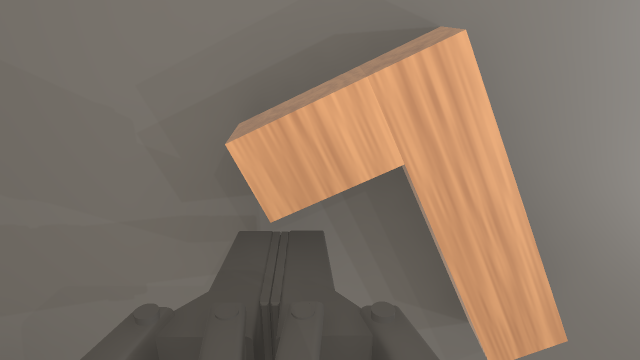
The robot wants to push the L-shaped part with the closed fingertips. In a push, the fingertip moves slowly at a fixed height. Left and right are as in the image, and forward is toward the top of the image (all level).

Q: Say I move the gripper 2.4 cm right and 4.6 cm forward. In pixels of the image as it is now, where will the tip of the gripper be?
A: (377, 96)

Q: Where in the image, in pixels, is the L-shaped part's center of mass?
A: (427, 191)

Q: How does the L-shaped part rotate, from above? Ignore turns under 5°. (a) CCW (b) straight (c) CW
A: c
